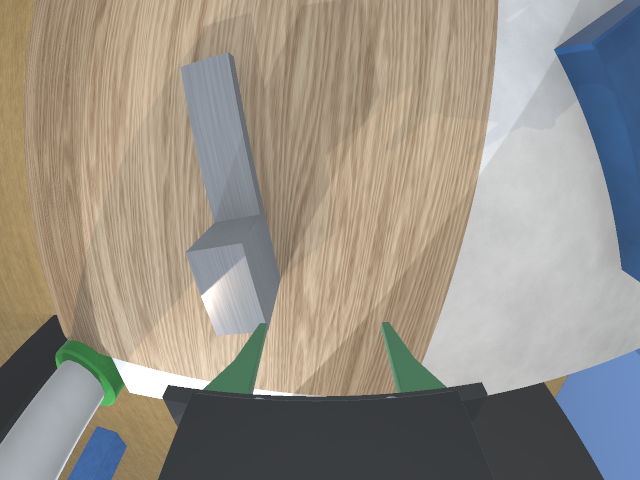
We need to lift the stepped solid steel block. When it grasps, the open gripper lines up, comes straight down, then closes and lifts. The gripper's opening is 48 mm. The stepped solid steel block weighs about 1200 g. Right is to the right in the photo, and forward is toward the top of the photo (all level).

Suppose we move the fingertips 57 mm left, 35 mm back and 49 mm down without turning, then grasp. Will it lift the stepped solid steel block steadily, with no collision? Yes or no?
No

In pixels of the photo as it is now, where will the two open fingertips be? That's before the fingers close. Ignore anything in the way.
[197, 320] and [270, 323]
